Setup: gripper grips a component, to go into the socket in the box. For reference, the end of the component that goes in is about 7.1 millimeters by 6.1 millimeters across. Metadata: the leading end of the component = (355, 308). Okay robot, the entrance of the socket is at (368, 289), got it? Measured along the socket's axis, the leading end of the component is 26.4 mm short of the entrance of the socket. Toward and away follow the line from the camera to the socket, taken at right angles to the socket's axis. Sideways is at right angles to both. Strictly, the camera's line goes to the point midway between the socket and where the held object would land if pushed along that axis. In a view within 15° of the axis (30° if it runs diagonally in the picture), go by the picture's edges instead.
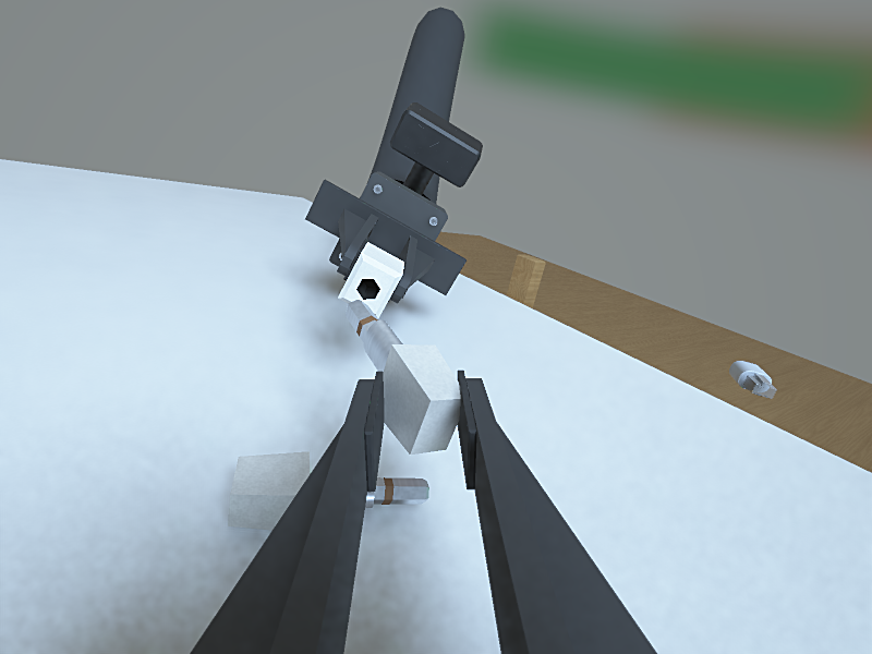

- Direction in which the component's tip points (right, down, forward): [-0.47, -0.52, 0.72]
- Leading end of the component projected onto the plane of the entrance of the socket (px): (364, 285)
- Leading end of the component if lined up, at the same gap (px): (359, 312)

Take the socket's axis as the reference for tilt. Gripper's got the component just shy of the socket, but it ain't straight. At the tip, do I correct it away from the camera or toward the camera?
Away

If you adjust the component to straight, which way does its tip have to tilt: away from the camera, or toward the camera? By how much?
Away from the camera, 4 degrees

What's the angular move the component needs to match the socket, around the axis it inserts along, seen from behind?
14 degrees clockwise

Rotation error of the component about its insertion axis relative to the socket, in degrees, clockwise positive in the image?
-14

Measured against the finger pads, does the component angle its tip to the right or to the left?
Left

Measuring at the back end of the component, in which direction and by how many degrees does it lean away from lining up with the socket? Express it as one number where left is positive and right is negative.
-30°

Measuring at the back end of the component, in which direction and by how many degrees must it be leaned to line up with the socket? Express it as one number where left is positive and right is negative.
+30°

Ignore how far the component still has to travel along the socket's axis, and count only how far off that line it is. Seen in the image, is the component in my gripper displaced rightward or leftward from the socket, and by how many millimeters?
Leftward, 1.7 mm

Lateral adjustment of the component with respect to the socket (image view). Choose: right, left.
Right
